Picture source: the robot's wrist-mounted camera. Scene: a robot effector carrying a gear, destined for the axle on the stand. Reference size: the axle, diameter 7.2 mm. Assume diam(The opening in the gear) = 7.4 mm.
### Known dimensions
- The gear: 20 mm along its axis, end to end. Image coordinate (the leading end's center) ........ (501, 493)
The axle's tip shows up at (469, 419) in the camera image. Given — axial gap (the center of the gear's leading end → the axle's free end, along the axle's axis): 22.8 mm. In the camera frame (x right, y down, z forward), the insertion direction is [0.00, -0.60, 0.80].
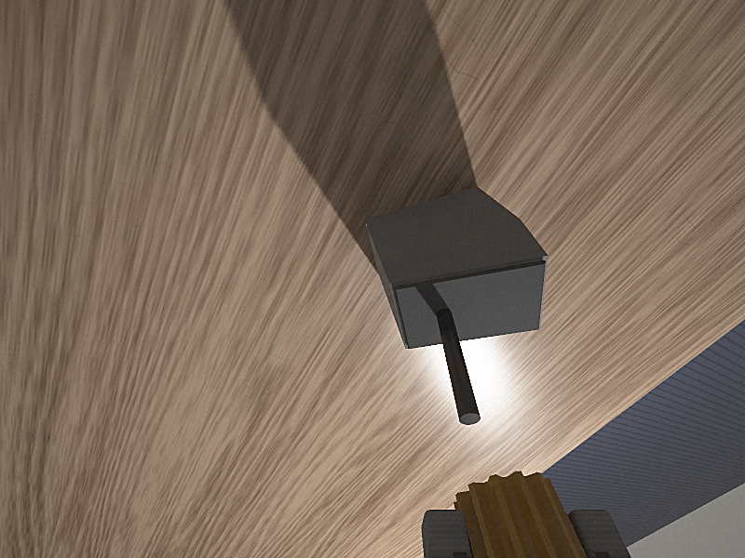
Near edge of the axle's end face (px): (468, 413)
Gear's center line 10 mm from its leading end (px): (516, 535)
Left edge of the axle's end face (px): (459, 421)
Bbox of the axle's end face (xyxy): [459, 413, 480, 424]
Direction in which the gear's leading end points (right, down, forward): [-0.08, -0.60, 0.79]
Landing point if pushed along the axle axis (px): (481, 419)
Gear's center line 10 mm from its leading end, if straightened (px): (513, 535)
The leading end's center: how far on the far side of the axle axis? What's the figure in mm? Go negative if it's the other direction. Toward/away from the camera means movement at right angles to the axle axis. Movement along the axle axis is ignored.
1.7
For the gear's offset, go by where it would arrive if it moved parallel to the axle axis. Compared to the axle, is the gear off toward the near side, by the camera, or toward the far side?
Toward the far side, 1.7 mm.
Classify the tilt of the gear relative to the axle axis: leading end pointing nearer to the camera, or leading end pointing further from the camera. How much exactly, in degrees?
Nearer, 2 deg
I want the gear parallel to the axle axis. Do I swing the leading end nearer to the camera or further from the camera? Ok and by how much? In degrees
Further, 2 deg
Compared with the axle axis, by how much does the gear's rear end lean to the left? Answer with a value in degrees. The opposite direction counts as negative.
-4
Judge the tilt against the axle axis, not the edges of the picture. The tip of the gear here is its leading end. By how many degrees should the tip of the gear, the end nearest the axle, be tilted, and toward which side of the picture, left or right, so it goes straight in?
4° to the right
